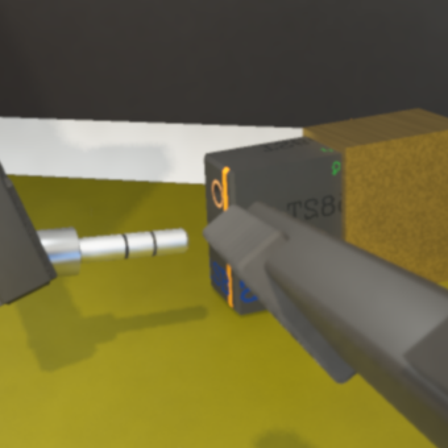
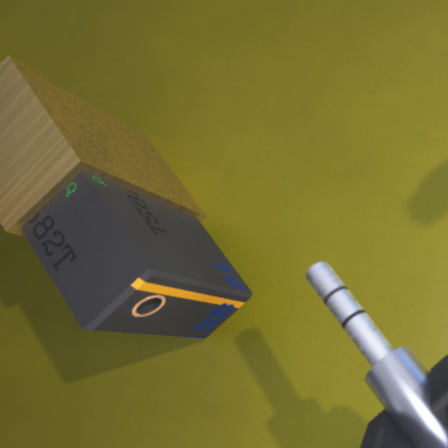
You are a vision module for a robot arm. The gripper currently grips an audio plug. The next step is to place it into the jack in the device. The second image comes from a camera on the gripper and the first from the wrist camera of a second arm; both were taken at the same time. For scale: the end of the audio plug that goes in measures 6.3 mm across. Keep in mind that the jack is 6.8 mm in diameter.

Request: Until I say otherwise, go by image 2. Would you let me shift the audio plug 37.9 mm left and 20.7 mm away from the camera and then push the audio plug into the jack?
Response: Not yet. Tilt the audio plug's rear end 5 degrees away from the camera, pivoting on its leading end. Then make that move, and slide it straight in.
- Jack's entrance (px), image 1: [217, 193]
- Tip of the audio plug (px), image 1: [185, 240]
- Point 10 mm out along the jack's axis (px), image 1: [187, 199]
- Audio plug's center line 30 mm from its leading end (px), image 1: [74, 251]
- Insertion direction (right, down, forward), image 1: [0.97, -0.17, 0.19]
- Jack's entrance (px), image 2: [149, 306]
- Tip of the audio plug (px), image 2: [314, 268]
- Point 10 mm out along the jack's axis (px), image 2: [168, 334]
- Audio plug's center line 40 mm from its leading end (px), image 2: [414, 400]
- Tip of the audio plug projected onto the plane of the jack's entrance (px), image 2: [255, 192]
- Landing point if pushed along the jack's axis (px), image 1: [278, 222]
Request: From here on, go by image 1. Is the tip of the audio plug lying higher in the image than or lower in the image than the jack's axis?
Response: Lower
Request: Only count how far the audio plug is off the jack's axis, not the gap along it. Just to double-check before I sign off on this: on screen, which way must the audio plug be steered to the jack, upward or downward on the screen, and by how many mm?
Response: Upward, 11.5 mm
